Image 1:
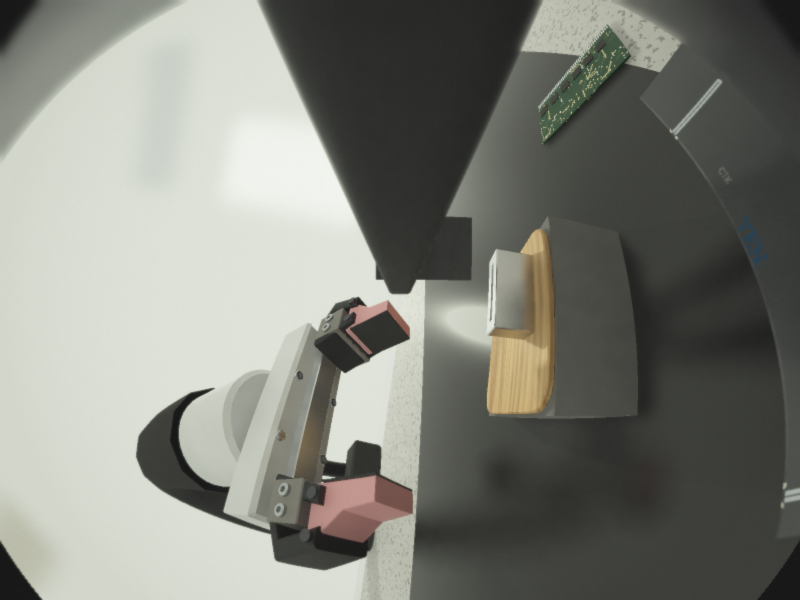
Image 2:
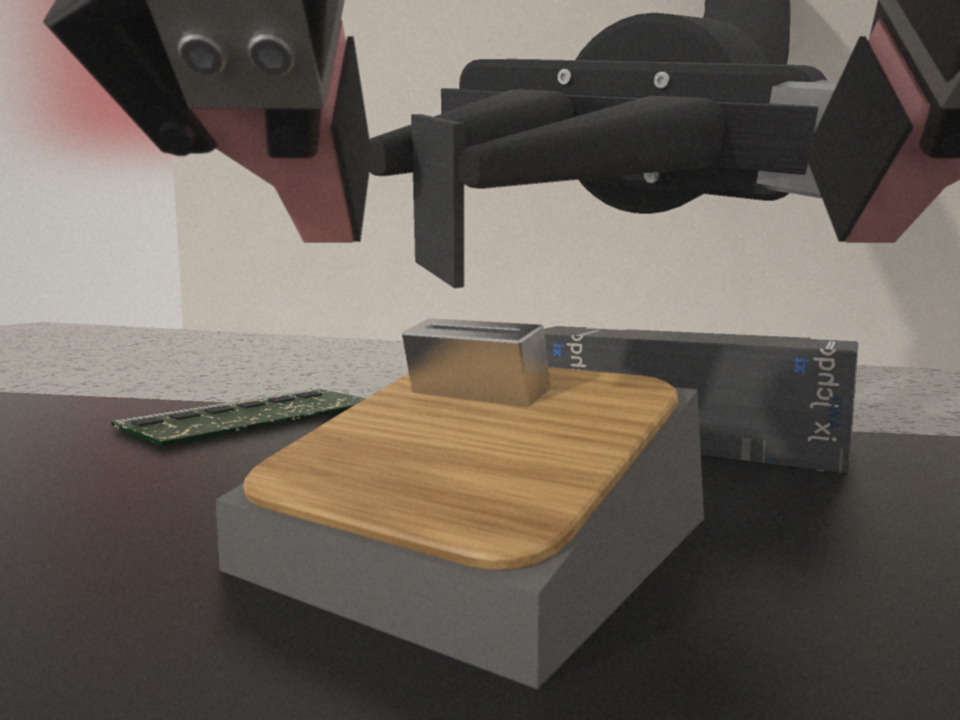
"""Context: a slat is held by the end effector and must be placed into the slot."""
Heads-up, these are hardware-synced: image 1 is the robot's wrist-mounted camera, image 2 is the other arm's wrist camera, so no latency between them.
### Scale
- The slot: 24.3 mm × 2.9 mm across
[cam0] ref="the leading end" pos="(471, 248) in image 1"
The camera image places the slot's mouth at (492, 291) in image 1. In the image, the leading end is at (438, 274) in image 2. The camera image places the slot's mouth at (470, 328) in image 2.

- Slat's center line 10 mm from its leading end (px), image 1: (445, 248)
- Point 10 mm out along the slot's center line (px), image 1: (467, 287)
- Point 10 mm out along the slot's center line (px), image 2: (464, 286)
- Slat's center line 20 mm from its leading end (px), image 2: (437, 191)
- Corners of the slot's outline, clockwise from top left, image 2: (424, 327), (432, 323), (518, 329), (512, 333)
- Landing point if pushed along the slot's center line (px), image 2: (444, 315)
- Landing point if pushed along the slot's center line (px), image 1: (497, 253)

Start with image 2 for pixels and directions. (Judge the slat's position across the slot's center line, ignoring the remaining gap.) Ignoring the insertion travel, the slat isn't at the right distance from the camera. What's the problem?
It's too far from the camera.

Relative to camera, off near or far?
Far

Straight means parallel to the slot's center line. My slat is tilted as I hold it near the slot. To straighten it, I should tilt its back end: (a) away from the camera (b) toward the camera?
a

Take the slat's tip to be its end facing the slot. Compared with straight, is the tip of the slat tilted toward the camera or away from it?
The tip is tilted 4° away from the camera.

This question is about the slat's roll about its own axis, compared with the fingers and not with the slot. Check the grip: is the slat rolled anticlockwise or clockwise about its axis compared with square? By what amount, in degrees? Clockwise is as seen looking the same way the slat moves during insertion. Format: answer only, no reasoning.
Clockwise, 31°

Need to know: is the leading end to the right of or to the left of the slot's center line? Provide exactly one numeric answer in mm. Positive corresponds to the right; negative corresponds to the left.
-5.5

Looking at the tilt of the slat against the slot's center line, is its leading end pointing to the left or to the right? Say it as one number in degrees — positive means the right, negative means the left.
-8

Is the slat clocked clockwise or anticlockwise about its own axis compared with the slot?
Clockwise
